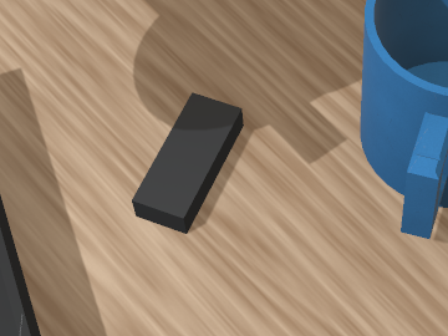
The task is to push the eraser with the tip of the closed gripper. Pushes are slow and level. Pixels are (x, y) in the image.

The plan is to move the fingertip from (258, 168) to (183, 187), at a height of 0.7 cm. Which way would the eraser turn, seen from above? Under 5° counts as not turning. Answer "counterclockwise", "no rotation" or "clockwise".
clockwise
